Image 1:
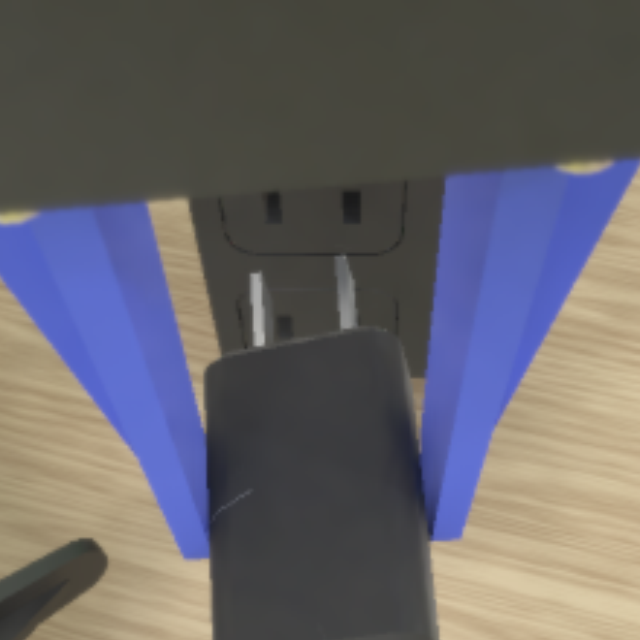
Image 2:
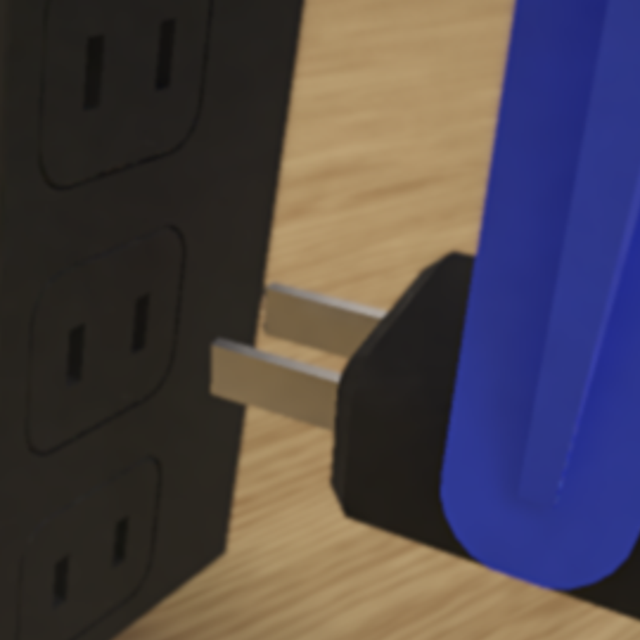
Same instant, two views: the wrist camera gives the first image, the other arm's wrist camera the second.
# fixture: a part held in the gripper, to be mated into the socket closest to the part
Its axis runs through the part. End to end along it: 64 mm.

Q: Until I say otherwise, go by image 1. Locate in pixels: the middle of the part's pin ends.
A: [302, 275]
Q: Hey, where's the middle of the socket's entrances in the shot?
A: [311, 207]
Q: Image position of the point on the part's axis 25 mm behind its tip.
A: [312, 423]
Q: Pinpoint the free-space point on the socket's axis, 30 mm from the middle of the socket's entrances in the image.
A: [303, 372]
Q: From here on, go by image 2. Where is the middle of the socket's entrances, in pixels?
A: [108, 339]
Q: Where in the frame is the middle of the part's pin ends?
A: [239, 335]
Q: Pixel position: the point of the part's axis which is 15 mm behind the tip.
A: [369, 373]
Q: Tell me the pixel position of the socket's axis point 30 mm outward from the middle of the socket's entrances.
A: [328, 428]
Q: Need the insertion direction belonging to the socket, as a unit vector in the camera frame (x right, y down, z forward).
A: [-0.75, -0.35, 0.56]
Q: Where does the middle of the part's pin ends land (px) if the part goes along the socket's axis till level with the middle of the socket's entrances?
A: [111, 287]
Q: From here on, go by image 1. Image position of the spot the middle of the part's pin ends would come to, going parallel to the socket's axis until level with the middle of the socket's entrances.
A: [307, 176]
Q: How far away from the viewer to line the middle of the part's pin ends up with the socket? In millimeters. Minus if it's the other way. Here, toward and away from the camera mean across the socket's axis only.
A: 7
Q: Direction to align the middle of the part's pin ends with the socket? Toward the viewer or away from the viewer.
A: Away
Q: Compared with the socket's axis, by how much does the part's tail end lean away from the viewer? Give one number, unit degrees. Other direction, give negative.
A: -1.9
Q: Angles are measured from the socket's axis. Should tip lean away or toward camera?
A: toward
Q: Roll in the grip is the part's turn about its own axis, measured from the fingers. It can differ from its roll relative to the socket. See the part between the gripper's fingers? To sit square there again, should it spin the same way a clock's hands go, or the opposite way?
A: It should spin the same way as a clock's hands, by 10.6°.
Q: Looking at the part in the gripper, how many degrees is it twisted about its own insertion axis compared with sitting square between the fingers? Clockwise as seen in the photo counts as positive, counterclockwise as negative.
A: -10.6°
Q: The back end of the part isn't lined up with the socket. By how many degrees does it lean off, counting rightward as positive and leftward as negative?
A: +6.0°
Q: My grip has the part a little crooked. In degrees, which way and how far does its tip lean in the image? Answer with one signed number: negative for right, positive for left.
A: 6.0°
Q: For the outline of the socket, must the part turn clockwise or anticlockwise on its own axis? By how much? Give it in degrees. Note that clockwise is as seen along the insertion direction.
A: Clockwise, 10.6 degrees
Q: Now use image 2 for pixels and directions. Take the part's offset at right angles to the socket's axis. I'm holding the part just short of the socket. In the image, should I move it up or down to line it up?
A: down
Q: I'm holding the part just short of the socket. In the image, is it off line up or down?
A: up
